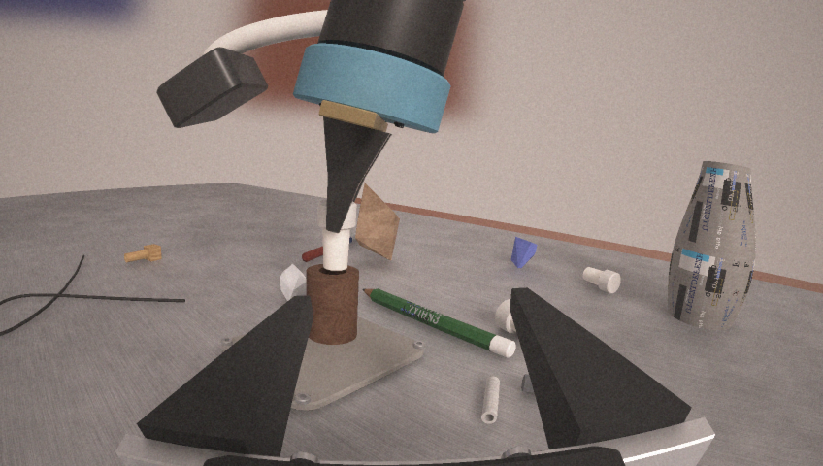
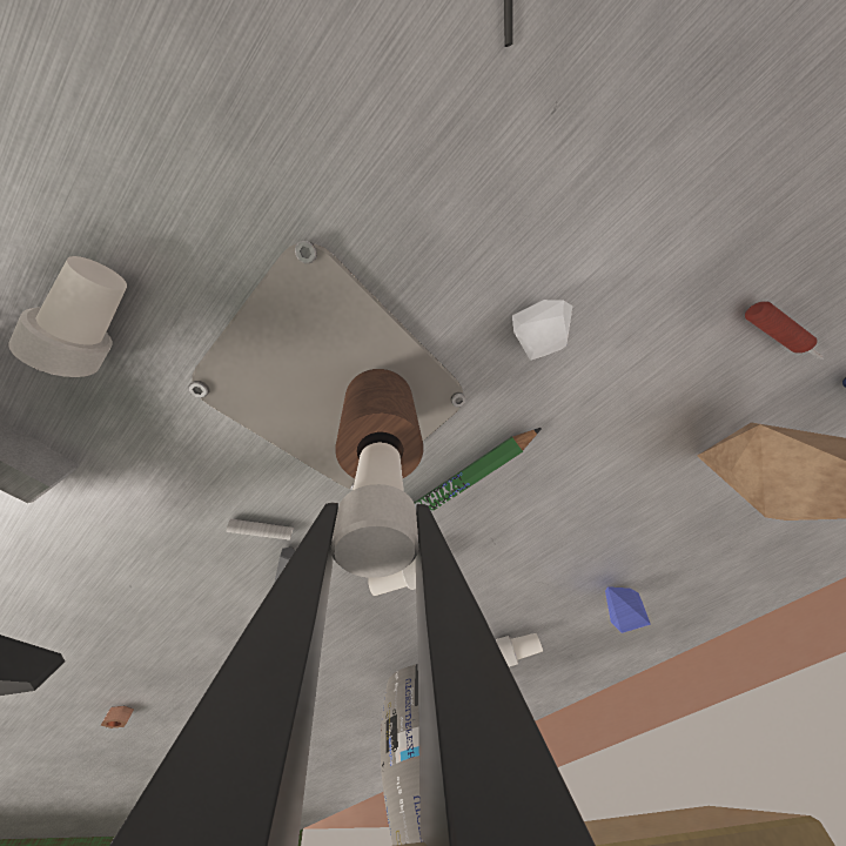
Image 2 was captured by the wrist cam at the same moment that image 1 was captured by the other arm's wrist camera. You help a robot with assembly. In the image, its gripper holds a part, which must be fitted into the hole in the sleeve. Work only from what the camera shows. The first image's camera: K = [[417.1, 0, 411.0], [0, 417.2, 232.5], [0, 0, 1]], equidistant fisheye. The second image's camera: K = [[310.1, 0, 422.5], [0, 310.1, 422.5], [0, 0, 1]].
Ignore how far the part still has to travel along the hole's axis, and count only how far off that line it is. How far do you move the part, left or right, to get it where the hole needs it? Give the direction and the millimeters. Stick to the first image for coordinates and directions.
1.4 mm left
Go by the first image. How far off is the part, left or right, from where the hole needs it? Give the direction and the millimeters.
1.4 mm right
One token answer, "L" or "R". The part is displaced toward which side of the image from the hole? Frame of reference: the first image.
R
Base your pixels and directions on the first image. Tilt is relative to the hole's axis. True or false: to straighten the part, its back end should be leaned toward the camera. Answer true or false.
false
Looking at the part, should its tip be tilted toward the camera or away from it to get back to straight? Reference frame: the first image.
toward
